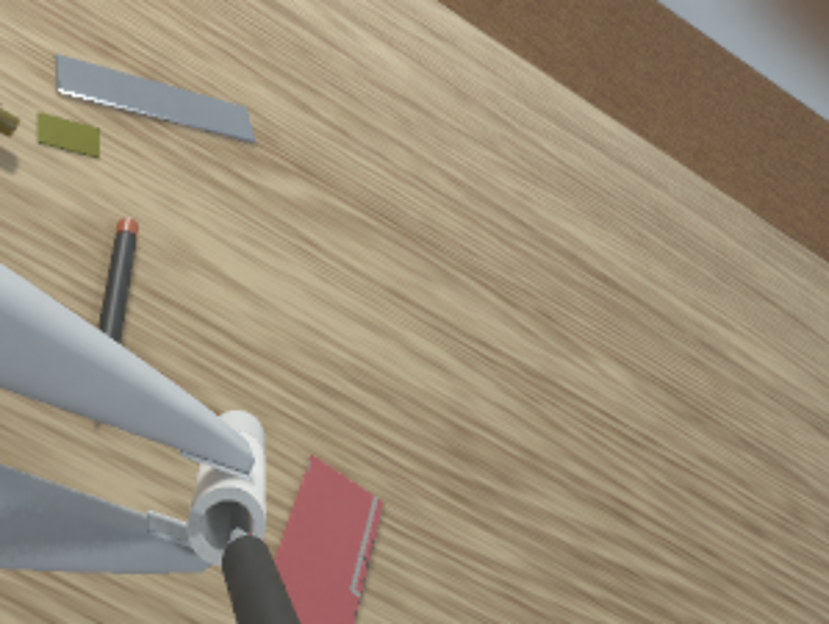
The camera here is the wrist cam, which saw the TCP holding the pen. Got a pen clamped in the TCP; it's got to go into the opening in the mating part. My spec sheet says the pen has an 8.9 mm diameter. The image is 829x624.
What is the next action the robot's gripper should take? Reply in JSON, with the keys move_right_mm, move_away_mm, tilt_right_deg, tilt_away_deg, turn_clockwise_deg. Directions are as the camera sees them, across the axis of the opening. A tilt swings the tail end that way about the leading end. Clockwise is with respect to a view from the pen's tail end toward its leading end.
{"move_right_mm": -1.6, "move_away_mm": 0.6, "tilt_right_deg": -9, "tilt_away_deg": 1, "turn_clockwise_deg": 0}
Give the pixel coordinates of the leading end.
(234, 528)
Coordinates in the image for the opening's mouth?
(226, 526)
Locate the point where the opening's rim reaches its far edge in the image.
(224, 552)
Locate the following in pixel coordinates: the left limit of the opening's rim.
(201, 525)
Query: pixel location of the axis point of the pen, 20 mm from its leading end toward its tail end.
(249, 569)
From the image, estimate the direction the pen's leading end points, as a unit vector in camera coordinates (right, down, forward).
[-0.24, 0.07, 0.97]
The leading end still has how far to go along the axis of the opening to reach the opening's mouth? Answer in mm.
2 mm
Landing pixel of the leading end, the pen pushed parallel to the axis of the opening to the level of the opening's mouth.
(235, 523)
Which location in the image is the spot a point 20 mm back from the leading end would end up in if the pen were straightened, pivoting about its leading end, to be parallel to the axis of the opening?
(231, 571)
